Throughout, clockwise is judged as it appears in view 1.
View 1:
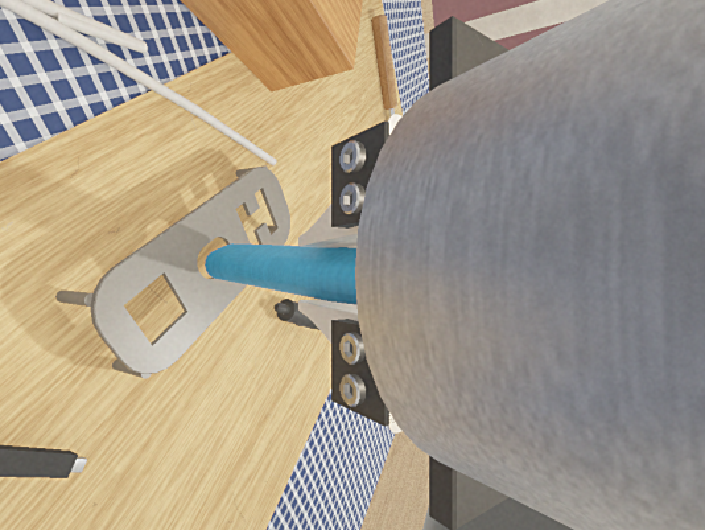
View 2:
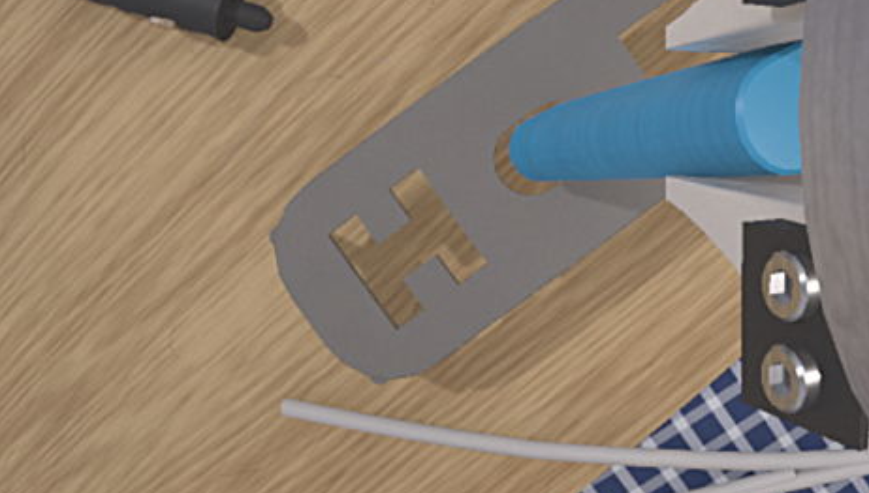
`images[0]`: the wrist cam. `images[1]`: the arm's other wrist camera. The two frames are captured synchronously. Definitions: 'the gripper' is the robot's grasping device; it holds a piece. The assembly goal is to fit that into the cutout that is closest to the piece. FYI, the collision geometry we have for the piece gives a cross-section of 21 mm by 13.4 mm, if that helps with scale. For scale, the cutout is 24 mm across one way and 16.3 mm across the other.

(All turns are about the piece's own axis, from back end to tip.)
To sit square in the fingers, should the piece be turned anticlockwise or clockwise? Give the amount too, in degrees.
clockwise, 25°
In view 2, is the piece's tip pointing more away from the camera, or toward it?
away
